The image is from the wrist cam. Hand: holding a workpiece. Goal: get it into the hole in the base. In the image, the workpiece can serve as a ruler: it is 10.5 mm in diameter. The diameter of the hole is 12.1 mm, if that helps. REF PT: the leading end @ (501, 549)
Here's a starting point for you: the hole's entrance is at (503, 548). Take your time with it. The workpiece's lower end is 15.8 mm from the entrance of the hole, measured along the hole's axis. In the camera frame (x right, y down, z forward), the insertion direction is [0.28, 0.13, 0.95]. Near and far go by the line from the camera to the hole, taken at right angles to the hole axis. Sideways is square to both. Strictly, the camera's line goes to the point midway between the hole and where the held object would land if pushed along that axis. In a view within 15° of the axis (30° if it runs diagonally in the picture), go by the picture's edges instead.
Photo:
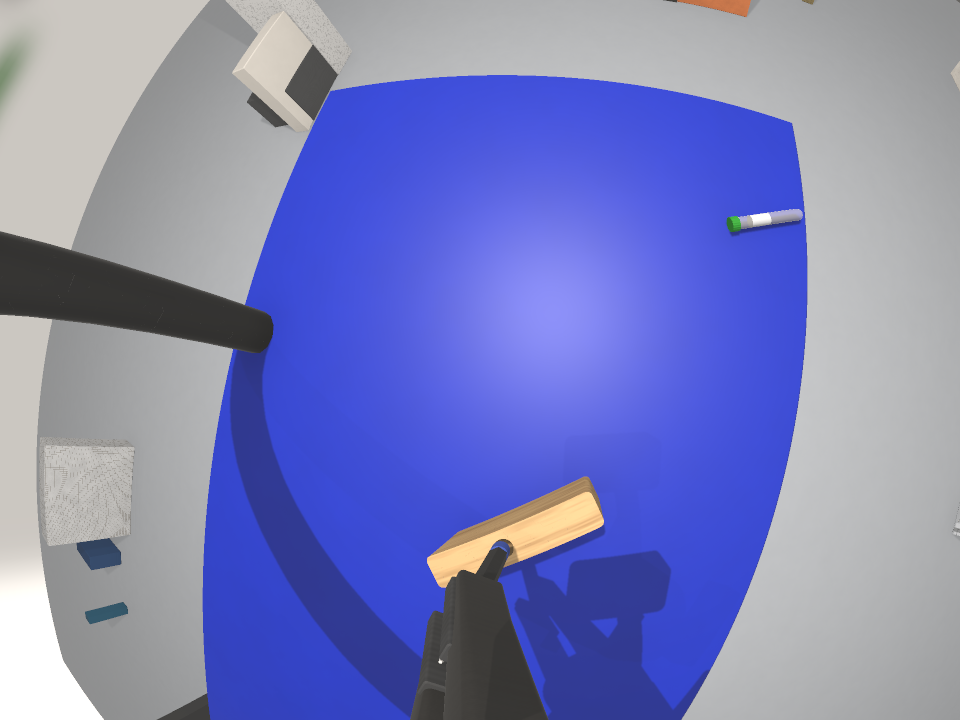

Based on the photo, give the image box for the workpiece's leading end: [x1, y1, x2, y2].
[493, 542, 508, 556]
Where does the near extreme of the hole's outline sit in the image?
(508, 540)
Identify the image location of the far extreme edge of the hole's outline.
(498, 556)
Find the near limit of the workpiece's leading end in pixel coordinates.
(504, 543)
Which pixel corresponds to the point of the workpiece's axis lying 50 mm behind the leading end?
(485, 581)
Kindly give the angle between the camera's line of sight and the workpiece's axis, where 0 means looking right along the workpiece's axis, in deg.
18°
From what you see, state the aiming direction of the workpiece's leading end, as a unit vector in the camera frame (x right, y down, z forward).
[0.22, 0.16, 0.96]
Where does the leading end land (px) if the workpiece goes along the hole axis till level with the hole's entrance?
(506, 541)
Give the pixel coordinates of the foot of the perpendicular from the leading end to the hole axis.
(498, 556)
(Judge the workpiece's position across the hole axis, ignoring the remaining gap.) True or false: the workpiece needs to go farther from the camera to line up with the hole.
True
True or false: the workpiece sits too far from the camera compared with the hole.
False
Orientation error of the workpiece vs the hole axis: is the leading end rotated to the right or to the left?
Left
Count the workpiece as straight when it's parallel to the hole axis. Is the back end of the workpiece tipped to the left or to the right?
right
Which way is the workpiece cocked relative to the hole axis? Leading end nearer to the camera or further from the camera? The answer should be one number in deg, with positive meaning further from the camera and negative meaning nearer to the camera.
3
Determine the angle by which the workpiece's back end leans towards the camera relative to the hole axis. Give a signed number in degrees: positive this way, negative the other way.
3
